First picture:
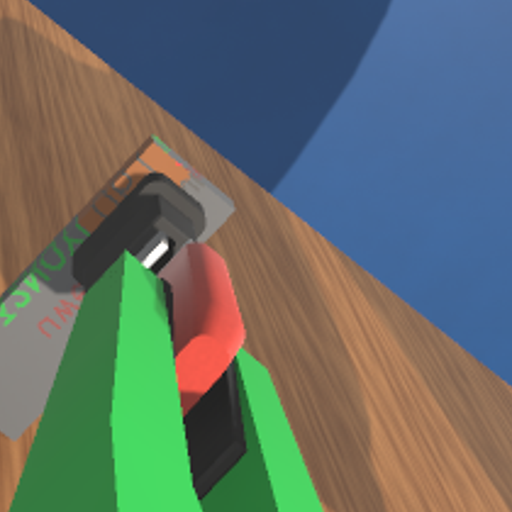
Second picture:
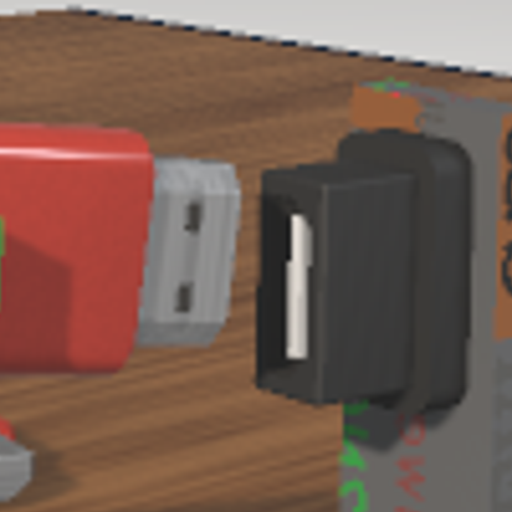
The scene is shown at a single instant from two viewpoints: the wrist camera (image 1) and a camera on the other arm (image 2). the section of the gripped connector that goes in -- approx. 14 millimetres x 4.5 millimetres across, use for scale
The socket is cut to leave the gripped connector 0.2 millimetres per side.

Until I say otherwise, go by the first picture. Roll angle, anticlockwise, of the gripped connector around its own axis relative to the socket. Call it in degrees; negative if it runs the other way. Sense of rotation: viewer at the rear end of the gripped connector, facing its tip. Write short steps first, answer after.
Across its tip, its midline runs from [137, 317] to [201, 247]
Matched to the socket, that would run from [137, 317] to [201, 247]
So it's rolled about 0°
=> 0

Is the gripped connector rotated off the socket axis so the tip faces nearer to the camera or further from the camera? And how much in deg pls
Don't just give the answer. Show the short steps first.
Tip at [169, 282]
30 mm back along its center line: [176, 340]
If it were straight, that would be at [182, 378]
The difference has a component of 36.8 px nearer to the camera
At about 7.03 px/mm, that's 36.8 / 7.03 = 5.2 mm
Its rear end leans asin(5.2 / 30) = 10° that way, so its tip points further from the camera
=> 10° further

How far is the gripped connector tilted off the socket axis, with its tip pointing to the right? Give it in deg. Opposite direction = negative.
0

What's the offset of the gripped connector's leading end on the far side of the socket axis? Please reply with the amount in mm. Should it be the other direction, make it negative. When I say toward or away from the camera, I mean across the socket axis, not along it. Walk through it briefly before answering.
The first picture: tip at [169, 282], socket at [141, 272]
The second picture: tip at [220, 253], socket at [287, 287]
Let g be the gap along the axis, d the offset away from the first picture's camera, and s the offset to the right in the first picture
s ≈ 4.1 mm
In the first picture it looks 2.0 mm out along the axis: 0.4 g + 0.91 d - 0.02 s = 2.0
In the second picture it looks 4.7 mm out along the axis: 0.77 g - 0.34 d - 0.54 s = 4.7
Solving: g = 8.4 mm, d = -1.4 mm
=> -1.4

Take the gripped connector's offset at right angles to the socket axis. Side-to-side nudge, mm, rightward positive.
-4.1 mm

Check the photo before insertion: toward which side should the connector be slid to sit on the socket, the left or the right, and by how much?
The left, 4.1 mm

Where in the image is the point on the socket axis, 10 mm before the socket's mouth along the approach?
[143, 299]

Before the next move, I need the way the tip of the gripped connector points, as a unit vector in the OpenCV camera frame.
[-0.09, -0.11, 0.99]

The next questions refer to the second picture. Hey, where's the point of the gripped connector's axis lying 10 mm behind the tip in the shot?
[109, 250]

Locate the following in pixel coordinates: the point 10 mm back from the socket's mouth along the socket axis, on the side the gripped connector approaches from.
[189, 303]

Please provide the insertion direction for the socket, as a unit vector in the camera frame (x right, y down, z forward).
[0.73, 0.00, 0.69]

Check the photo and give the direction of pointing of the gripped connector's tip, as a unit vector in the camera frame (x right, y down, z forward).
[0.81, 0.12, 0.58]

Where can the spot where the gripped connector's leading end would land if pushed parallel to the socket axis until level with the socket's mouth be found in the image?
[302, 241]

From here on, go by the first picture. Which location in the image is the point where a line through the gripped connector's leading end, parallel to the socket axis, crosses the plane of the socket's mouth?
[166, 260]
